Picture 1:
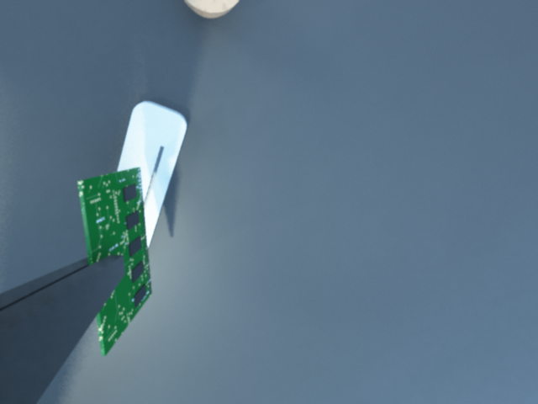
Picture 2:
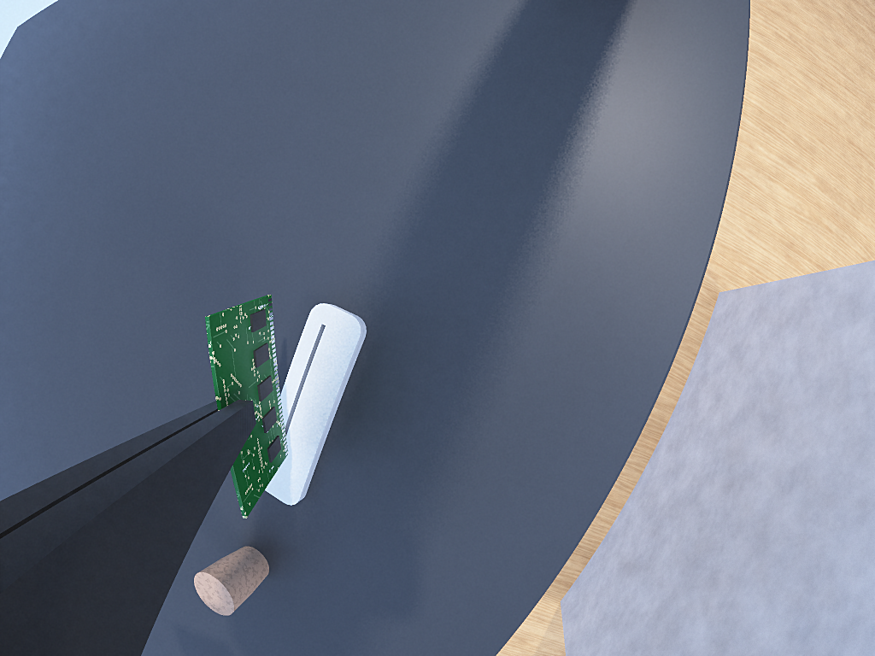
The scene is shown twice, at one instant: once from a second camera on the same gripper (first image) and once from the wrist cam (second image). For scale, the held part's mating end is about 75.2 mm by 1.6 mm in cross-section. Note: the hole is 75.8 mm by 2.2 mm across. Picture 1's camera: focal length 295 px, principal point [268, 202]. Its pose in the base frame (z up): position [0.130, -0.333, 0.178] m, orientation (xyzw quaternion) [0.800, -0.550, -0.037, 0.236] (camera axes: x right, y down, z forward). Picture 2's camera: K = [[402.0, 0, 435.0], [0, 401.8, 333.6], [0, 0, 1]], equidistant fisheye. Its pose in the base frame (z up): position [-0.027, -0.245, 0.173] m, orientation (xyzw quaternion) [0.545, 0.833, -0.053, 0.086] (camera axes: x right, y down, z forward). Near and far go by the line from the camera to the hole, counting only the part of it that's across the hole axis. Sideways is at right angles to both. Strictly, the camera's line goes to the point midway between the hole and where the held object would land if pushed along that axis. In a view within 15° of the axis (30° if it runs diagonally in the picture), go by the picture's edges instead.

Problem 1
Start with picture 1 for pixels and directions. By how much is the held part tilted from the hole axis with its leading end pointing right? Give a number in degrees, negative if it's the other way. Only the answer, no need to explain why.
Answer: 16

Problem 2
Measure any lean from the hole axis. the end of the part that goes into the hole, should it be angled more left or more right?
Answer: left

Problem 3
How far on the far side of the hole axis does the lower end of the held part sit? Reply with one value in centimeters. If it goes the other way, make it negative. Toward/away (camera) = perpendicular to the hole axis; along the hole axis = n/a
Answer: 0.90

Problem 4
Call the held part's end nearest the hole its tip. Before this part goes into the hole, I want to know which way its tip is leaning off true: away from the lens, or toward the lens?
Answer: Away from the lens

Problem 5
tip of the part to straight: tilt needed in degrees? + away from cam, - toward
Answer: -6°

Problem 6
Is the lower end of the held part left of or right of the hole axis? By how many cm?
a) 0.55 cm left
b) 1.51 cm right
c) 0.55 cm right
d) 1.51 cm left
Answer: c

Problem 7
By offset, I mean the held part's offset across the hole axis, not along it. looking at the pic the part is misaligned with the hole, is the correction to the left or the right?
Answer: to the left

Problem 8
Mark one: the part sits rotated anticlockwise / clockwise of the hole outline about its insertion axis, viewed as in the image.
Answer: anticlockwise

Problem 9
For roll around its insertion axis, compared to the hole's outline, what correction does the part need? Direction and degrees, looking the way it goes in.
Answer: Clockwise 22°
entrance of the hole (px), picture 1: [144, 204]
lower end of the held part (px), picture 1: [145, 232]
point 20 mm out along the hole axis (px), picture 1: [138, 220]
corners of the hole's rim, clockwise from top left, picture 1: [160, 147], [163, 148], [131, 254], [128, 253]
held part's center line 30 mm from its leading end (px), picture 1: [119, 253]
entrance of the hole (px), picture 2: [297, 397]
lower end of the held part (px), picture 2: [277, 379]
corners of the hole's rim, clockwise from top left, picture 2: [321, 326], [324, 327], [278, 461], [275, 459]
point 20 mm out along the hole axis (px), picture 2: [274, 404]
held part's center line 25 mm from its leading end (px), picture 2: [254, 399]
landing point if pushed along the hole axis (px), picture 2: [294, 375]
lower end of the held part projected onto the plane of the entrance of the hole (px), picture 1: [149, 220]
